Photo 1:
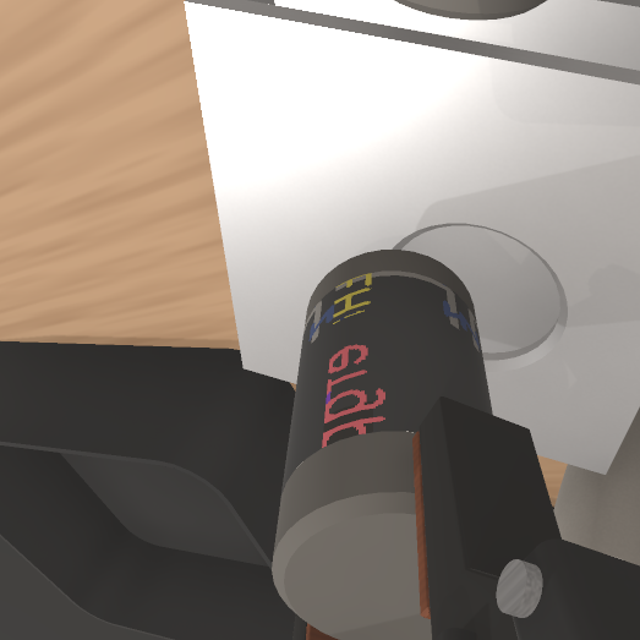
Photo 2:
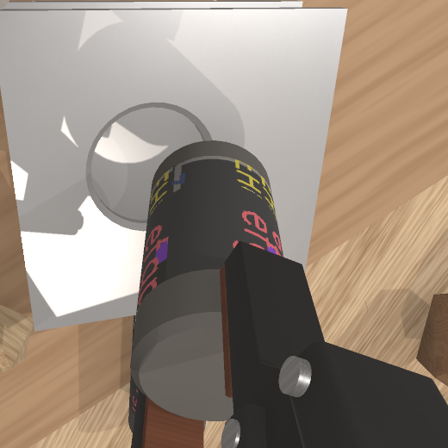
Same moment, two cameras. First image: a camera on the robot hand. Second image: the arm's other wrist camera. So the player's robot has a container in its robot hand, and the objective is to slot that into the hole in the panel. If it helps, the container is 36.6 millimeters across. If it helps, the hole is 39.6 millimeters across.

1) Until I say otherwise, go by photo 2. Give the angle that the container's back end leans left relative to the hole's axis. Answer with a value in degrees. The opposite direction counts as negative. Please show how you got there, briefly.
Leading end at [210, 190]
50 mm back along its center line: [213, 306]
If it were straight, that would be at [284, 270]
The difference has a component of 62.5 px left
At about 3.96 px/mm, that's 62.5 / 3.96 = 15.8 mm
Its back end leans asin(15.8 / 50) = 18° that way, so its leading end points right
Final answer: 18
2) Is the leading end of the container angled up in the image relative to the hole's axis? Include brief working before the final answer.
Leading end at [210, 190]
50 mm back along its center line: [213, 306]
If it were straight, that would be at [284, 270]
The difference has a component of 34.1 px down in the image
At about 3.55 px/mm, that's 34.1 / 3.55 = 9.6 mm
Its back end leans asin(9.6 / 50) = 11° that way, so its leading end points up in the image
Final answer: yes
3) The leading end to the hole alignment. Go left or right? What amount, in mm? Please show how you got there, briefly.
Leading end at [210, 190], hole at [153, 170]
Gap along the axis ≈ 14.0 mm
Pushed straight in, it lands at [195, 174]
Its miss has a component of 42.7 px right
Scale that way ≈ 2.93 px/mm
Offset = 42.7 / 2.93 = 14.6 mm
Final answer: 14.6 mm left
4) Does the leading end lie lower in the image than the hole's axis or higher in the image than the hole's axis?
lower
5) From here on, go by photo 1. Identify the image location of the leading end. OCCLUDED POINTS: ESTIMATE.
[390, 320]
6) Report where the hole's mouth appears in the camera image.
[469, 304]
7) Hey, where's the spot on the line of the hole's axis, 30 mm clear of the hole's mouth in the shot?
[432, 399]
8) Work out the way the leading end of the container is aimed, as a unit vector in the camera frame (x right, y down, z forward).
[0.03, -0.65, 0.76]
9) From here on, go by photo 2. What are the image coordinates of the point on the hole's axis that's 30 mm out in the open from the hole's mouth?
[181, 207]
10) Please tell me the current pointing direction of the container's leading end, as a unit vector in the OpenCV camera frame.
[0.03, -0.65, 0.76]
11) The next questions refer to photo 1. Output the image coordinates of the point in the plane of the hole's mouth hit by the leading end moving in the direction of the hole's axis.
[409, 279]
